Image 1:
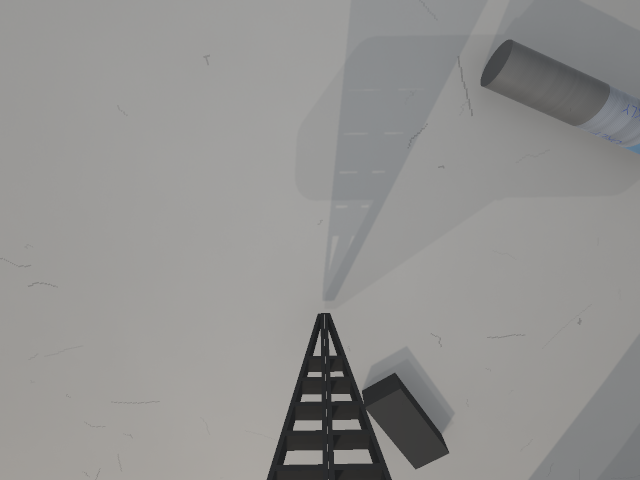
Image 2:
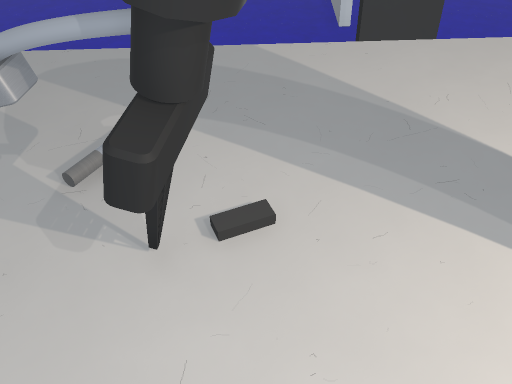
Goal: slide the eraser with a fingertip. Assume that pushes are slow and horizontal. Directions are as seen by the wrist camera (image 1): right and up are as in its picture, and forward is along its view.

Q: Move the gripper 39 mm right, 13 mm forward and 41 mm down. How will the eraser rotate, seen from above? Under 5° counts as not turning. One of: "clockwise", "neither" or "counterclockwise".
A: clockwise

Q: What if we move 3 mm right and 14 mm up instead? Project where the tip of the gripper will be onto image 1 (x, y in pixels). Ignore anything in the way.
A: (330, 289)
